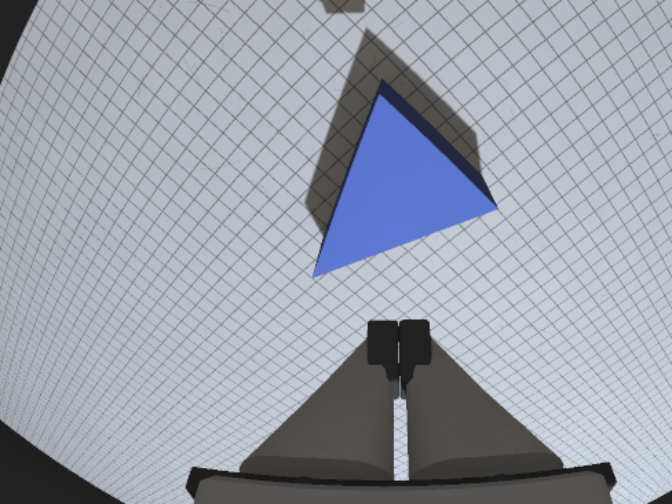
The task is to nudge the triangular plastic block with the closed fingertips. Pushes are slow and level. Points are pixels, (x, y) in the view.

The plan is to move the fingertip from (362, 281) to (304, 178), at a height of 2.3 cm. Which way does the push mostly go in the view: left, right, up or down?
up

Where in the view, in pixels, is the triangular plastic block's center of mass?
(394, 181)

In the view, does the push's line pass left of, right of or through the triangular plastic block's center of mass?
Left of it

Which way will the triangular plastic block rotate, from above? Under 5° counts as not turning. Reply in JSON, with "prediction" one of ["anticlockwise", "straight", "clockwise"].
{"prediction": "clockwise"}
